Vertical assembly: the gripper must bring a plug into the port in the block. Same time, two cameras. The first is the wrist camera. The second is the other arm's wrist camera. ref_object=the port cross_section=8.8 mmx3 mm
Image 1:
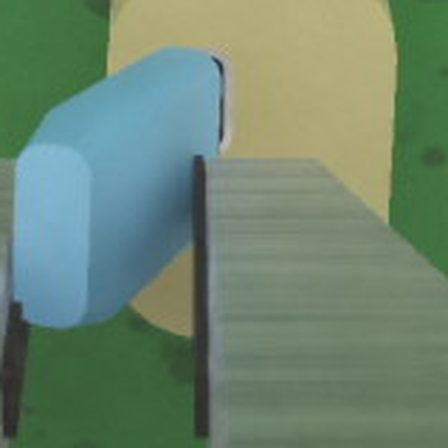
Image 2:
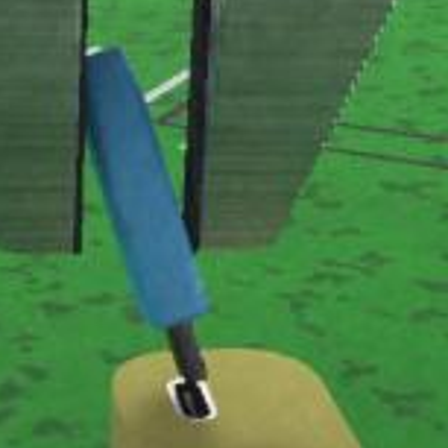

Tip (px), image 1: [206, 121]
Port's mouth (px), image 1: [205, 102]
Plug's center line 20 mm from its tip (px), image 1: [126, 180]
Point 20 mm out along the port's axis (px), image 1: [208, 235]
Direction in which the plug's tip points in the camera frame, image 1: [0.29, -0.16, 0.94]
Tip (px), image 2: [193, 375]
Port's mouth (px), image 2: [191, 399]
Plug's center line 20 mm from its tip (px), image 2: [137, 196]
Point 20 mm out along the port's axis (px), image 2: [201, 224]
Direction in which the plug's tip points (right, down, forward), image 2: [0.28, 0.94, 0.18]
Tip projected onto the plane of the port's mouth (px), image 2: [192, 400]
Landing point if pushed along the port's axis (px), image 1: [206, 104]

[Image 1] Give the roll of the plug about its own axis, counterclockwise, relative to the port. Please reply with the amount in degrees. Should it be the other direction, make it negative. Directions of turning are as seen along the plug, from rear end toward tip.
0.0

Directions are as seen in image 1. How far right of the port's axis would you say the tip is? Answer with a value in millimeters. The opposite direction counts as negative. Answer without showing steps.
0

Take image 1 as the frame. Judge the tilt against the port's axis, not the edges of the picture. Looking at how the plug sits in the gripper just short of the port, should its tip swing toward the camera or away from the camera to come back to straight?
Its tip should swing 17.0° toward the camera.

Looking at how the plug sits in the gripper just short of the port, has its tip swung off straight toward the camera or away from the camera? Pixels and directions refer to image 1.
Its tip has swung 17.0° away from the camera.

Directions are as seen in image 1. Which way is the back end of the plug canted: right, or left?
It's canted left.
